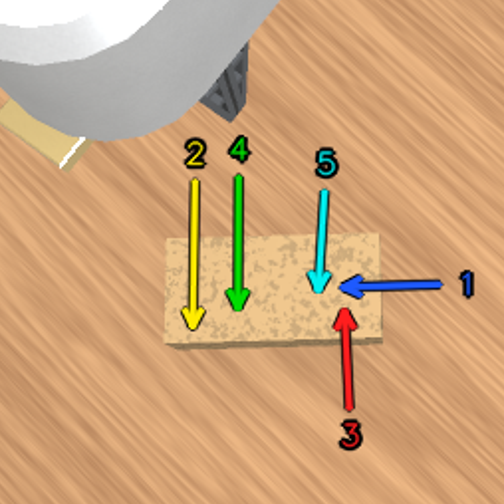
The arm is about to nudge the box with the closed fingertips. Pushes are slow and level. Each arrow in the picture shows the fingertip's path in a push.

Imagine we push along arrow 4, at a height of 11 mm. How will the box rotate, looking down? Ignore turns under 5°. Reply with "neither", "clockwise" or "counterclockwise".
counterclockwise
